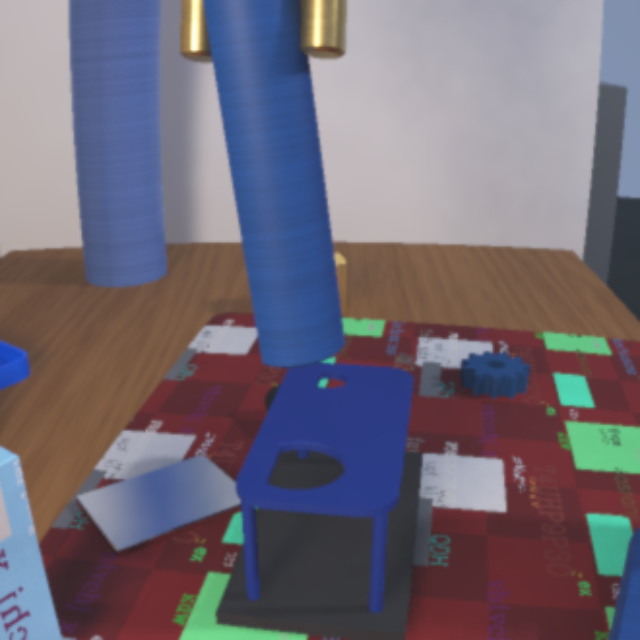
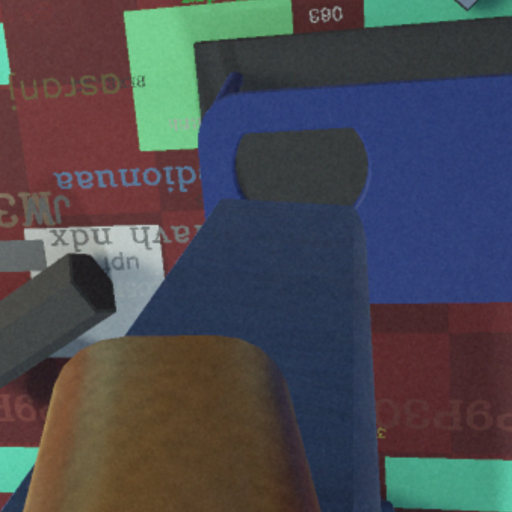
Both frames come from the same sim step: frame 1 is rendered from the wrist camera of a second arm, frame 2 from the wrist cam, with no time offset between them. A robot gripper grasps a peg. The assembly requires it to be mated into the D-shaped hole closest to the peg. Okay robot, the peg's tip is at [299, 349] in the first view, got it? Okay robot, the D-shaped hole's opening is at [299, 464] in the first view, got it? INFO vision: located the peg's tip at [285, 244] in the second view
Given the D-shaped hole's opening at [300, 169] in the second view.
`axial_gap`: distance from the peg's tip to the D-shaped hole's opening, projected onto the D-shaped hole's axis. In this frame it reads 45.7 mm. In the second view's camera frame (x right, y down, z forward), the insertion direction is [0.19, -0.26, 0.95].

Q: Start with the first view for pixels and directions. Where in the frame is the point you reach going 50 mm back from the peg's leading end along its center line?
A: [277, 204]
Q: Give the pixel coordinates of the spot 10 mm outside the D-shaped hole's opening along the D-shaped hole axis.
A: [299, 440]
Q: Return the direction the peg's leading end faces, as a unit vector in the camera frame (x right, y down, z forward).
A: [0.13, 0.85, 0.51]
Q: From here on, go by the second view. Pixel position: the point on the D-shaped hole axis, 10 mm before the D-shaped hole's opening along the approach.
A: [299, 182]
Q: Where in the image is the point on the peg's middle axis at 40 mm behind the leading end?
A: [263, 318]
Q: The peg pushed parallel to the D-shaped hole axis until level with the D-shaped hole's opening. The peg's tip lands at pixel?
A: [292, 173]
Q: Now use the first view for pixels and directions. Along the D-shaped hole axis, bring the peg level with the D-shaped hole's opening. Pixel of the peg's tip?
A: [300, 467]
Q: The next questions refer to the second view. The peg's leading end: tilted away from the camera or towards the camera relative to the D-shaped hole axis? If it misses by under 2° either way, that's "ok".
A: away
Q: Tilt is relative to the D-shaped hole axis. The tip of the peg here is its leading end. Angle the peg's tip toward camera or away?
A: toward
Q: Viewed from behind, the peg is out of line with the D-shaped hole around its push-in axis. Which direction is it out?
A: Clockwise
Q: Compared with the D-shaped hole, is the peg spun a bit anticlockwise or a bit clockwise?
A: clockwise
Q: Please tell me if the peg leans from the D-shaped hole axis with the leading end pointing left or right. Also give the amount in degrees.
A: right, 2.8°
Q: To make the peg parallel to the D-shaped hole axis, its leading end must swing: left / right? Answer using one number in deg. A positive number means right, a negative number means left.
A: -2.8
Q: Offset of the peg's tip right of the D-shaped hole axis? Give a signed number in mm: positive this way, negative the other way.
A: -2
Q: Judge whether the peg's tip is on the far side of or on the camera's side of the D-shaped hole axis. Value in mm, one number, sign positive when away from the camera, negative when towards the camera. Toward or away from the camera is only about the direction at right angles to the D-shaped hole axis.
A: 1
